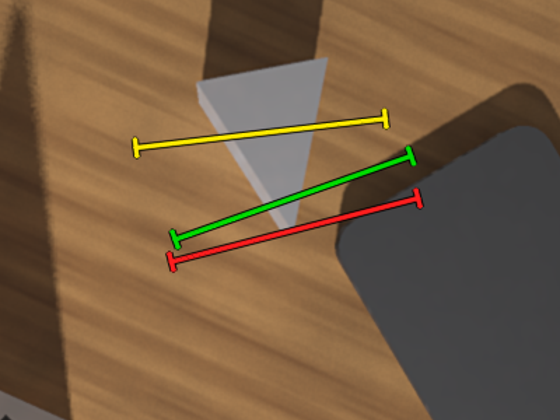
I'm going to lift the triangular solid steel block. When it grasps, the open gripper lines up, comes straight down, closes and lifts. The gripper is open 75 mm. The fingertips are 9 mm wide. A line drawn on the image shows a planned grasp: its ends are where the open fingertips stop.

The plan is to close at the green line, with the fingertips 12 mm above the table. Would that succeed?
Yes.
